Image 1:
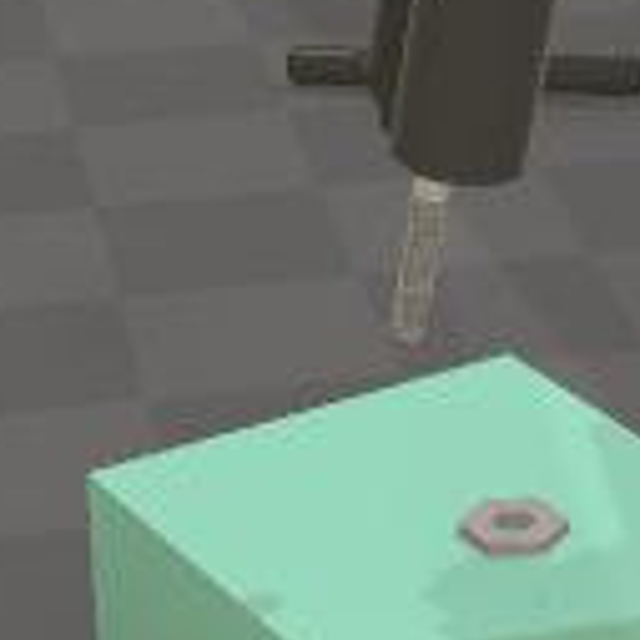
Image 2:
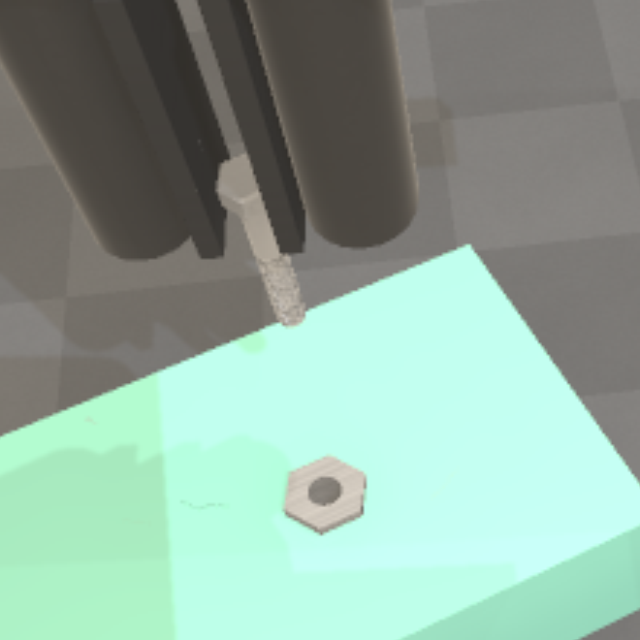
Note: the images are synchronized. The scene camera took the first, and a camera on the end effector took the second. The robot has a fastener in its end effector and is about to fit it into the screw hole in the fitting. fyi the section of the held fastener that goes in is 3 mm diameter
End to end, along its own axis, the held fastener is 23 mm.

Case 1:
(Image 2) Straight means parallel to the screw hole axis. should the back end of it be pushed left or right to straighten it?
right
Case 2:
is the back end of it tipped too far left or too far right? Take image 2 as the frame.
left
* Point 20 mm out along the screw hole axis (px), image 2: x=295, y=375
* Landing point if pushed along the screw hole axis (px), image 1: x=411, y=533
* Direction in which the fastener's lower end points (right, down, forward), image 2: [0.05, 0.41, 0.91]
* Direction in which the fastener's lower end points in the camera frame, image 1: [-0.16, 0.93, 0.33]
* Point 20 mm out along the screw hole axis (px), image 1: x=511, y=303
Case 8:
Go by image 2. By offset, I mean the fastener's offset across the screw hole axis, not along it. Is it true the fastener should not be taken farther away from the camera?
Yes
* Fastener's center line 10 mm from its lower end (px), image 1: x=426, y=220
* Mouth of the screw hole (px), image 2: x=324, y=491
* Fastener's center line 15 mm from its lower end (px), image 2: x=262, y=229
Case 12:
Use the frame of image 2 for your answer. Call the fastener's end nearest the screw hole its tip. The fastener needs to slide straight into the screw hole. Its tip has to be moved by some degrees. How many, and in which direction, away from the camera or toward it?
10 degrees, toward the camera.
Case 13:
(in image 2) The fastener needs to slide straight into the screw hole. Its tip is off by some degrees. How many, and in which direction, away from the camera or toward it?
10 degrees, away from the camera.
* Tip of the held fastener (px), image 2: x=291, y=315
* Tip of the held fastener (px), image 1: x=406, y=332
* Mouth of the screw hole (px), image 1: x=513, y=520
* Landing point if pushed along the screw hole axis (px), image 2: x=318, y=424
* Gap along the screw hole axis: 18.5 mm
